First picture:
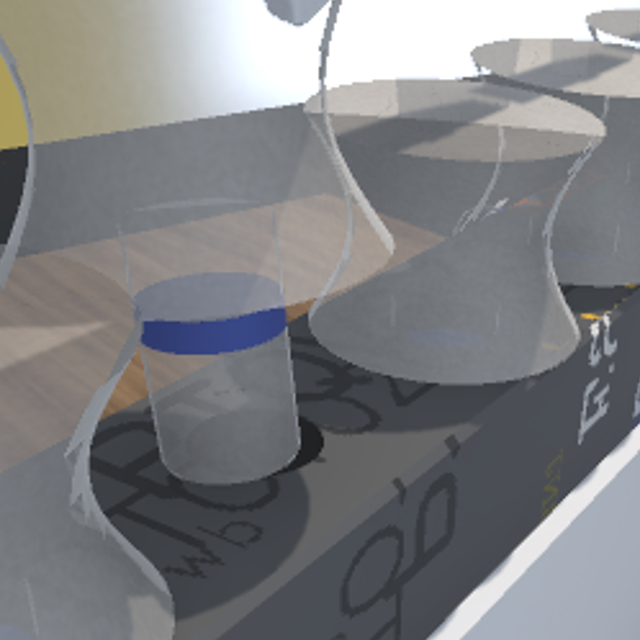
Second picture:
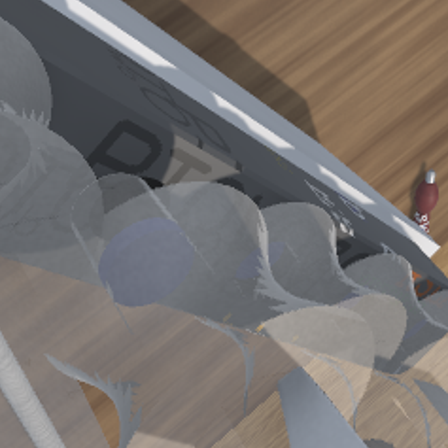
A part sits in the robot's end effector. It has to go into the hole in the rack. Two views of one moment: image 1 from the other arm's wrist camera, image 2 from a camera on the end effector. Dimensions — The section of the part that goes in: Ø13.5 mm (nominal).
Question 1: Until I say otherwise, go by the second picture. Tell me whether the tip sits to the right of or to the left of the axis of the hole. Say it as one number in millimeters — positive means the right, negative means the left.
-2.6
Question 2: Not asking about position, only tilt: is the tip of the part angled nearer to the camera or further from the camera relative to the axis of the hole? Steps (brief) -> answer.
If it were straight, the part would be seen about 44° from end-on
It's seen about 41° from end-on
Its back end leans 44 - 41 = 3° nearer to the camera, so its tip points further from the camera
So: further
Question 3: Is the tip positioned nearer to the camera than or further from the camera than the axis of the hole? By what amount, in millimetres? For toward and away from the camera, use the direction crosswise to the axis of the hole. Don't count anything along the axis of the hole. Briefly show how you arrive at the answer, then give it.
The second picture: tip at (111, 207), hole at (130, 210)
The first picture: tip at (232, 453), hole at (255, 441)
Let g be the gap along the axis, d the offset away from the second picture's camera, and s the offset to the right in the second picture
s ≈ -2.6 mm
In the second picture it looks -1.8 mm out along the axis: 0.7 g + 0.71 d + 0.01 s = -1.8
In the first picture it looks -2.3 mm across the axis (right is positive): 0.95 d - 0.32 s = -2.3
Solving: g = 0.8 mm, d = -3.3 mm
So: nearer, 3.3 mm
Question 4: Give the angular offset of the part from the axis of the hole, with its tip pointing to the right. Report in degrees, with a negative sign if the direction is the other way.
-5
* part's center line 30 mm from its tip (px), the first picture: (184, 138)
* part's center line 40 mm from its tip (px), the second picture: (232, 392)
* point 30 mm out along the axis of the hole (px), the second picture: (200, 350)
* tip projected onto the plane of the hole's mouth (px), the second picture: (109, 204)
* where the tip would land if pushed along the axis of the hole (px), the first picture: (232, 460)
